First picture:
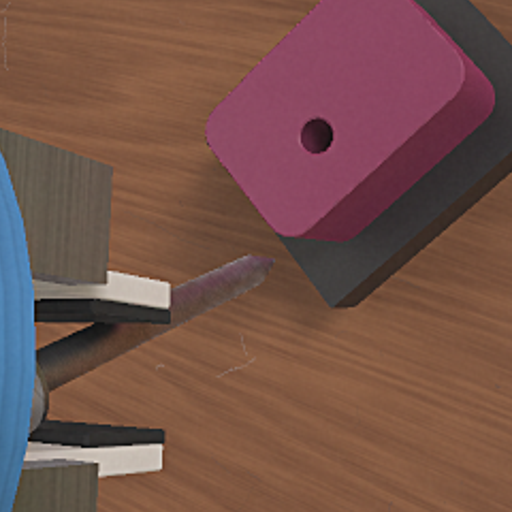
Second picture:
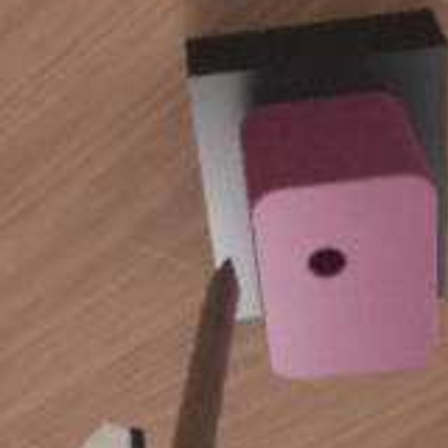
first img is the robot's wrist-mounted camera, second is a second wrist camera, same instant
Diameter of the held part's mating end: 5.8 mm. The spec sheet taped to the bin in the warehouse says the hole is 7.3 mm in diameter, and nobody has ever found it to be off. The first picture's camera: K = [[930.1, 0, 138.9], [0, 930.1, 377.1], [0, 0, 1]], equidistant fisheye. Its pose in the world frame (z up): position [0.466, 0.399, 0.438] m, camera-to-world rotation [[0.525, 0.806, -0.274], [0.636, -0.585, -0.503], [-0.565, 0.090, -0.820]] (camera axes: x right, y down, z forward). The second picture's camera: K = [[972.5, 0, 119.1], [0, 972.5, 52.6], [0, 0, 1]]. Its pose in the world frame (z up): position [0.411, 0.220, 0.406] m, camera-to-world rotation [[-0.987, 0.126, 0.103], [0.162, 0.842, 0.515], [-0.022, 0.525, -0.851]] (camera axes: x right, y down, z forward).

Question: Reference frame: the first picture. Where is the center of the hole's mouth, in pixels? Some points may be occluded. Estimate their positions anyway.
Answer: (315, 135)
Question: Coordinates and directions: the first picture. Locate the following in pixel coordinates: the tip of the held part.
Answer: (273, 260)
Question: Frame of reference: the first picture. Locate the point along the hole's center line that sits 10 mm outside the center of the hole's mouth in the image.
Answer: (294, 128)
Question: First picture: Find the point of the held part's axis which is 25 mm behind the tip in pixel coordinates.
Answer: (205, 292)
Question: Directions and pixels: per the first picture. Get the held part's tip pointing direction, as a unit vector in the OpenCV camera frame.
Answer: [0.57, -0.32, 0.76]
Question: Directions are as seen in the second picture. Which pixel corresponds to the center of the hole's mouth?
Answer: (327, 263)
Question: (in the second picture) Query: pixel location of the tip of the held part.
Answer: (229, 258)
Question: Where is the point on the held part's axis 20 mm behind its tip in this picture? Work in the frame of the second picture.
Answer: (214, 333)
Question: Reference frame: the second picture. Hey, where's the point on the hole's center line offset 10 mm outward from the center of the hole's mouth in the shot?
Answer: (335, 301)
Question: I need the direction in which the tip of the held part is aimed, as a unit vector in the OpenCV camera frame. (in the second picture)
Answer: [0.21, -0.39, 0.90]
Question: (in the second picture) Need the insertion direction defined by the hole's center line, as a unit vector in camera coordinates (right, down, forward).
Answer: [0.02, -0.52, 0.85]
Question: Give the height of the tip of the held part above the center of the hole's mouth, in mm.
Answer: 15.0
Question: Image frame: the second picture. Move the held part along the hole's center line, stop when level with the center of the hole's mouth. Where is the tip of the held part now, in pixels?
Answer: (223, 202)
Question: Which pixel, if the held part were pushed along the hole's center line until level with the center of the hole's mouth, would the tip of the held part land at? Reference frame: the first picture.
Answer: (305, 262)
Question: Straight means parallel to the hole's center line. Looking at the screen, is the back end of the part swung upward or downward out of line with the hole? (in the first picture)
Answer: downward
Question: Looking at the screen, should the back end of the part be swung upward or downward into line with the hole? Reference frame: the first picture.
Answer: upward
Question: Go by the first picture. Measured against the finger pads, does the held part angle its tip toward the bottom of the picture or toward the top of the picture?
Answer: up
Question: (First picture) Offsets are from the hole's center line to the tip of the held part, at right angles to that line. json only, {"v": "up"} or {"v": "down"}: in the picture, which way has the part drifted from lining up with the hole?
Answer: {"v": "down"}
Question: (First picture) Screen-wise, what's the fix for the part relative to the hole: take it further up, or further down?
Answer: Take it further up on the screen.
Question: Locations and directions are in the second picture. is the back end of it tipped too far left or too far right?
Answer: left
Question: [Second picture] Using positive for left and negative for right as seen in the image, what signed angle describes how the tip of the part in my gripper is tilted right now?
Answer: -9°
